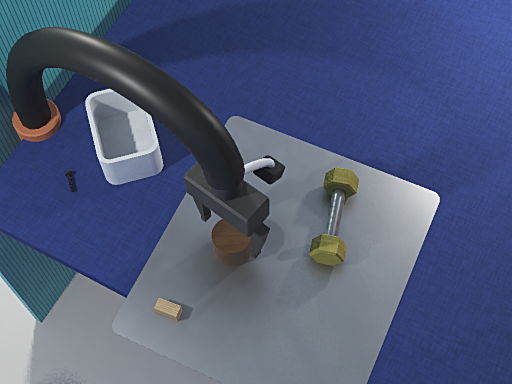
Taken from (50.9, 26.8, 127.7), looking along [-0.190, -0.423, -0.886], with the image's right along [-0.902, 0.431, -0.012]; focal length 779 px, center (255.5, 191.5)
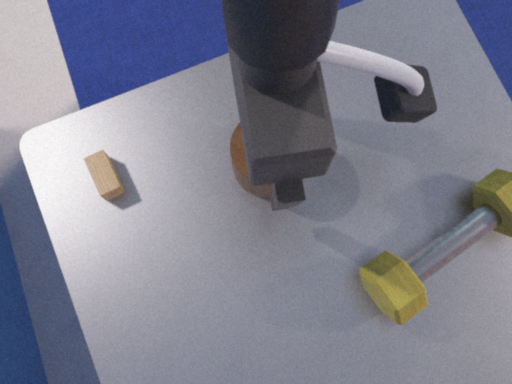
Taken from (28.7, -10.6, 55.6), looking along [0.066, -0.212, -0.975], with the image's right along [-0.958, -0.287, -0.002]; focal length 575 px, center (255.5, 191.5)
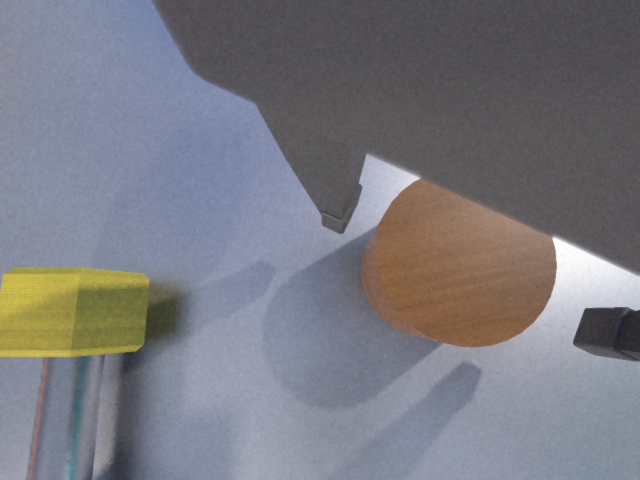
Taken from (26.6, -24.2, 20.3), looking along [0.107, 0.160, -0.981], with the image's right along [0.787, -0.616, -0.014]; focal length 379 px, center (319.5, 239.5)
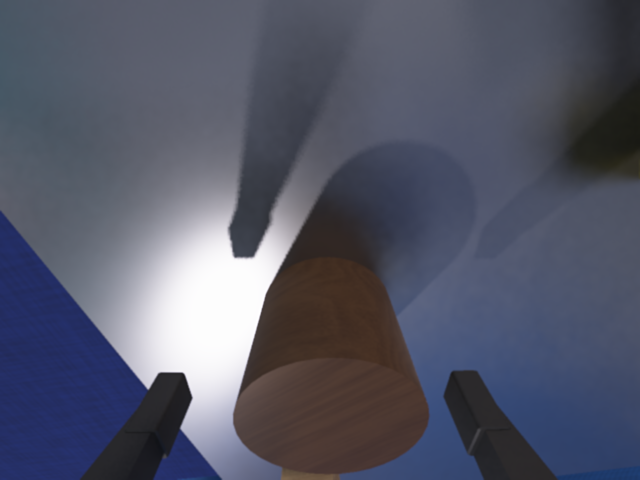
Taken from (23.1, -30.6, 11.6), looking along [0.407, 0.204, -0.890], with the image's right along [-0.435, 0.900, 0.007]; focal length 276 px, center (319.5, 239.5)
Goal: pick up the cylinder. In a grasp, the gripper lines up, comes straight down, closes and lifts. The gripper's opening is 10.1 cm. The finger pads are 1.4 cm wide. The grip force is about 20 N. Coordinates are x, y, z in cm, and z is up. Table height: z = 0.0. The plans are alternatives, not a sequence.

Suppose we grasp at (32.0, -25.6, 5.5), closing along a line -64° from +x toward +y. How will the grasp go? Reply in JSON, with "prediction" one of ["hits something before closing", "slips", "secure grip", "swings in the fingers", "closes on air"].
{"prediction": "secure grip"}

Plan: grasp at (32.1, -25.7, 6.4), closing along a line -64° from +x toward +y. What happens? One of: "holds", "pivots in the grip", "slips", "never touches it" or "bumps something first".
never touches it

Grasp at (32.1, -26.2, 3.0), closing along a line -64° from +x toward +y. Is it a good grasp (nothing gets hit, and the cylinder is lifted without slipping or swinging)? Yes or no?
Yes

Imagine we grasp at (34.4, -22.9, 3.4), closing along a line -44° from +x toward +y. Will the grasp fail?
Yes.

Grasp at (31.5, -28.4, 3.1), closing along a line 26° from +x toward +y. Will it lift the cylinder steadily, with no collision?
No

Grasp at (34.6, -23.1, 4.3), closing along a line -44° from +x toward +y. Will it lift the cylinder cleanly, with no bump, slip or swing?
No

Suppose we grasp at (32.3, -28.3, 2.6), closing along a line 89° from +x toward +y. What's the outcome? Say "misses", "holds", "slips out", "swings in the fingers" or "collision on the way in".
collision on the way in

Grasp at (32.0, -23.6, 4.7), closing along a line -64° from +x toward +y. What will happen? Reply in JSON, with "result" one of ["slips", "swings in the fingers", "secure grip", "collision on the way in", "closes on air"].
{"result": "collision on the way in"}

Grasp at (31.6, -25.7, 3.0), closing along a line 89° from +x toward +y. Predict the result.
It's held firmly, and lifts cleanly.

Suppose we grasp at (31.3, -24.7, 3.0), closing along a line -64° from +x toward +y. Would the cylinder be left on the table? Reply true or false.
false
